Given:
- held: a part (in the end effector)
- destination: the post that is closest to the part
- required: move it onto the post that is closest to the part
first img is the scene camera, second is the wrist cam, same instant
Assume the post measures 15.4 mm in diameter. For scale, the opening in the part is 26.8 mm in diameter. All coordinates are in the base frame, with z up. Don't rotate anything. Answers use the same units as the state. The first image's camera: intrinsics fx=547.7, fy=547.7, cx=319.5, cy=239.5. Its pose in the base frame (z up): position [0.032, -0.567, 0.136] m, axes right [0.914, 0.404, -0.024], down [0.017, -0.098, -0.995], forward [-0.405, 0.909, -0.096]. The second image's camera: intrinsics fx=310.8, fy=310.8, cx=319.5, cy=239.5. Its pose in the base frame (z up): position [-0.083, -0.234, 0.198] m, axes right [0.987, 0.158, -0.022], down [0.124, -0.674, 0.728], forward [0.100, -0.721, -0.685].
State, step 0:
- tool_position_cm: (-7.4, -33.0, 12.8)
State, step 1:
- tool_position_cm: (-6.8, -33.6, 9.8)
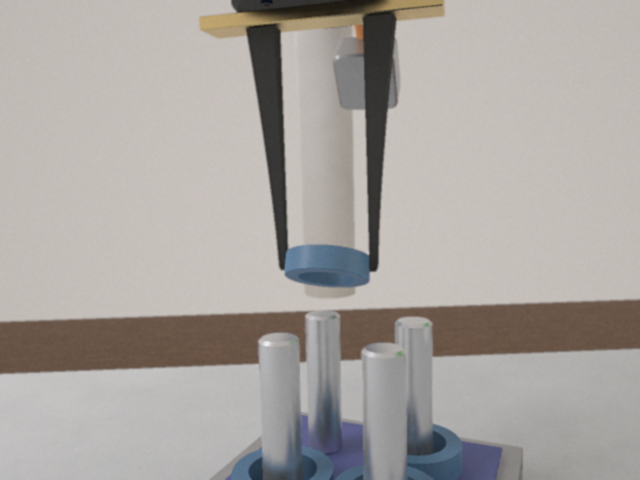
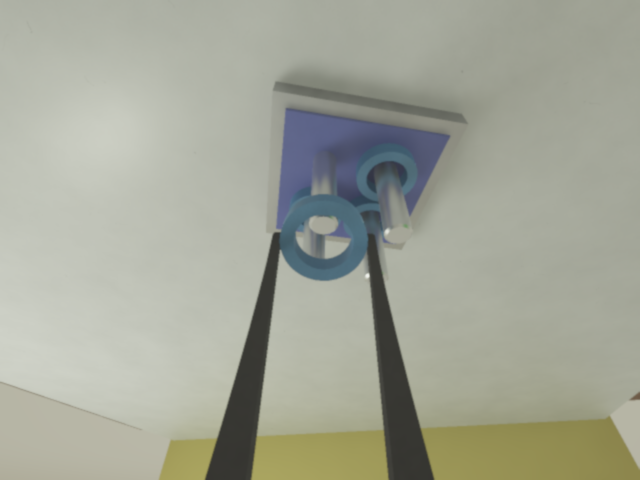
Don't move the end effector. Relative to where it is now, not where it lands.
(0.0, 0.0, 0.0)
